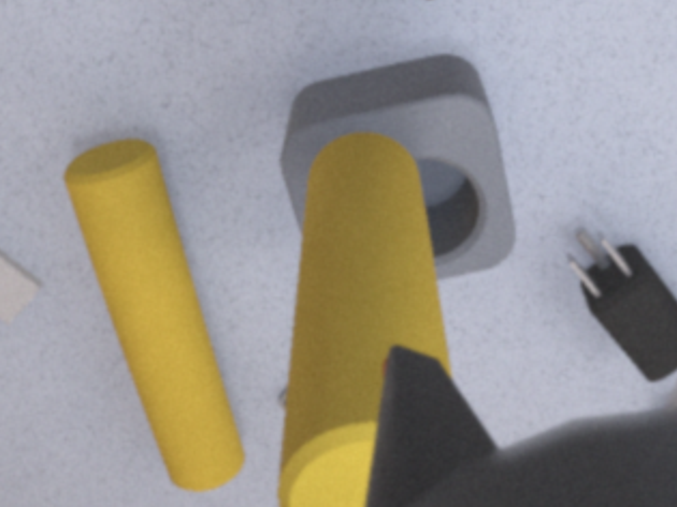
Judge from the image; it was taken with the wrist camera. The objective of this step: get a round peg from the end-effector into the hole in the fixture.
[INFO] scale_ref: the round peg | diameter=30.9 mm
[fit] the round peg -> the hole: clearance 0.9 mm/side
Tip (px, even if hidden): [363, 181]
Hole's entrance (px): [424, 213]
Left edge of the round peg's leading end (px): [315, 184]
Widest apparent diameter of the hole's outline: 112 px
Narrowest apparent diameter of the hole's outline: 99 px
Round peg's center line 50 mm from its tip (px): [366, 265]
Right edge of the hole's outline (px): [480, 210]
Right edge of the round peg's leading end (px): [412, 178]
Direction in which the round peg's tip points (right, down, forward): [-0.02, -0.54, 0.84]
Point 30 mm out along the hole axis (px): [430, 264]
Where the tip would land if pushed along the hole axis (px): [363, 173]
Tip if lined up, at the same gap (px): [425, 222]
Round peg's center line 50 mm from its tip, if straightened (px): [362, 271]
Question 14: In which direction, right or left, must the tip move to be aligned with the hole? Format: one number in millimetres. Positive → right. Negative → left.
17
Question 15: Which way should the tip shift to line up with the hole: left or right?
Right
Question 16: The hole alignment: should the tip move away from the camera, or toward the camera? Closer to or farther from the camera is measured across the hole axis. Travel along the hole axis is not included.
Away
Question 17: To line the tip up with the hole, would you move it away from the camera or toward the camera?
Away
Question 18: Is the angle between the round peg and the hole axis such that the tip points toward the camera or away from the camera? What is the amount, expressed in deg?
Away, 2°
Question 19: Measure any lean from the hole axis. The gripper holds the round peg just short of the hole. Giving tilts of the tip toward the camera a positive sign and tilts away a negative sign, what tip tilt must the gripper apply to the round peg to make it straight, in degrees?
+2°
